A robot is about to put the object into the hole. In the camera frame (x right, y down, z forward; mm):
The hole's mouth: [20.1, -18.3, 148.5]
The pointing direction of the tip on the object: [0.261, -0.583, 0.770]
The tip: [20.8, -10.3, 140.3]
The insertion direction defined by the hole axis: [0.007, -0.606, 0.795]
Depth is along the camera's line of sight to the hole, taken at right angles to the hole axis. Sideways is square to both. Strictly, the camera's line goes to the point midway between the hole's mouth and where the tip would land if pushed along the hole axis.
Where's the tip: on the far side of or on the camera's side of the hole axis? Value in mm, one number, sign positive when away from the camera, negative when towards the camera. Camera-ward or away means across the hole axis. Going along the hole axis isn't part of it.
1.5
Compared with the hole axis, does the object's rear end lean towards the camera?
Yes
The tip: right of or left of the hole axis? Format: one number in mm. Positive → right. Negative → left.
0.4
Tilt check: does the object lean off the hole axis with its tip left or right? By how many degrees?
Right, 14 degrees
